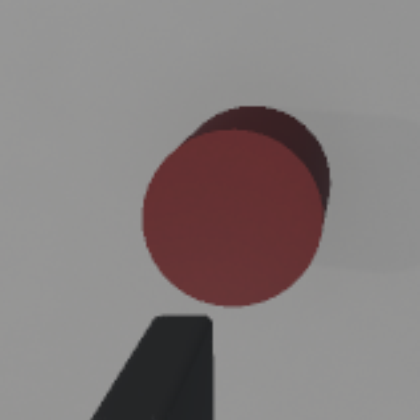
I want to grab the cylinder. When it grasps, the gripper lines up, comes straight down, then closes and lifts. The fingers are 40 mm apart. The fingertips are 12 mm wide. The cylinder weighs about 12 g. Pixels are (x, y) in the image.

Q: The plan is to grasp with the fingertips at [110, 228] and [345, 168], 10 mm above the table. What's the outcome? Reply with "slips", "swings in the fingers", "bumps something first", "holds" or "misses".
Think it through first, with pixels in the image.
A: Way in: clear.
The fingers overlap it by 12 mm from their tips.
Width at the pads: 26 mm
Once gripped, the pads press on it head-on.
Weight: about 12 g
Center of mass: [243, 199], 1 mm horizontally from the middle of where it's gripped
The pads can hold that.
Answer: holds
